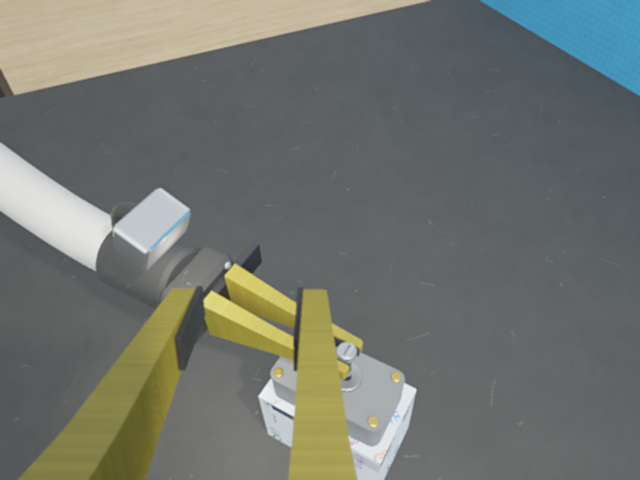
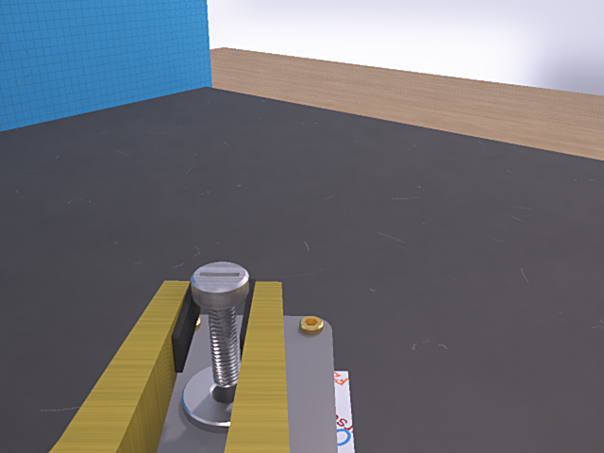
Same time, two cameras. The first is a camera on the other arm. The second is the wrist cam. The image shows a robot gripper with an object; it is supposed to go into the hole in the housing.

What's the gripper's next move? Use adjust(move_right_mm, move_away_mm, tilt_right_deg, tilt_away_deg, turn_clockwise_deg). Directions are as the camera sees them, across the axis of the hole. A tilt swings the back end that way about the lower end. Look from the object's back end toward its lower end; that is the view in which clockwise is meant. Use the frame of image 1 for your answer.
adjust(-0.3, 0.0, 0, 0, 0)

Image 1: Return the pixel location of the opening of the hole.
(346, 375)

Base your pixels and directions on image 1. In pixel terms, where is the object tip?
(347, 372)

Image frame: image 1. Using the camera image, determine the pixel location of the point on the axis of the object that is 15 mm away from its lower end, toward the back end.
(347, 360)

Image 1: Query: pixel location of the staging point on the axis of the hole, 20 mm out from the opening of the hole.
(346, 358)

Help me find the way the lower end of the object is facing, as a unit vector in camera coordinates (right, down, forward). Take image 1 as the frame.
[0.04, 0.69, 0.72]

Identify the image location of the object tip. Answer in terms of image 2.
(226, 379)

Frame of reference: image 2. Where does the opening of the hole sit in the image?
(227, 390)

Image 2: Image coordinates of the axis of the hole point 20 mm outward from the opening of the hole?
(223, 314)

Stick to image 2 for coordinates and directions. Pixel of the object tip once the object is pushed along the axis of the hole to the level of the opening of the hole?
(227, 389)

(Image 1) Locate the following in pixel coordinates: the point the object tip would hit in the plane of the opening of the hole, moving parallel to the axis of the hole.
(347, 375)
